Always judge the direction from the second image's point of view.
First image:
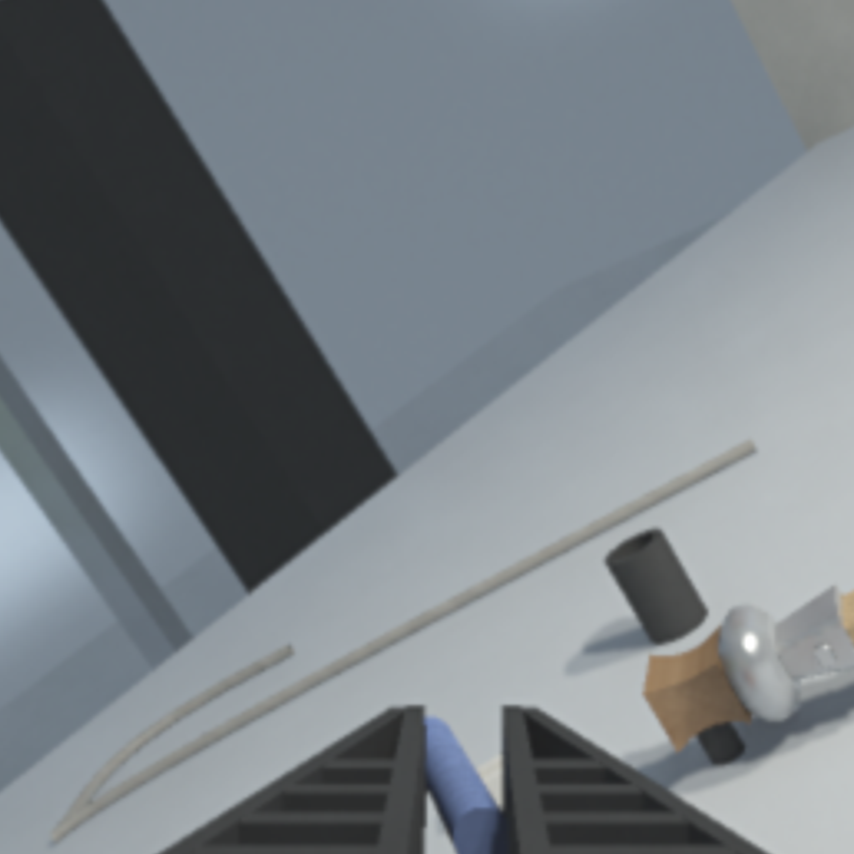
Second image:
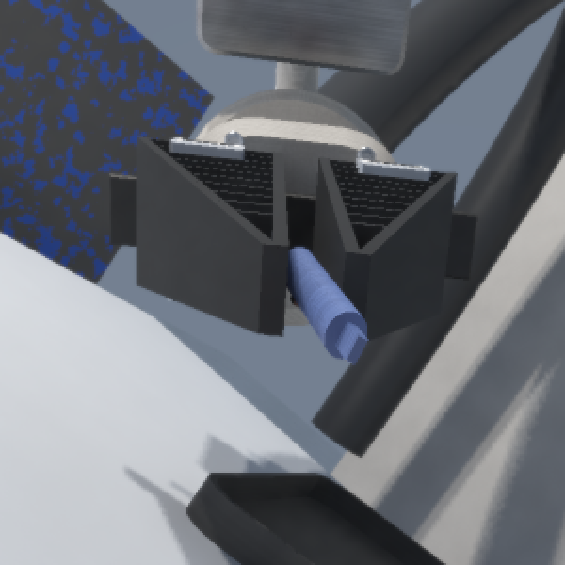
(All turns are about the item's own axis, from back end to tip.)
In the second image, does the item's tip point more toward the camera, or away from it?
Toward

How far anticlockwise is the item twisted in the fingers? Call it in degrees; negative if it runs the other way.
-23
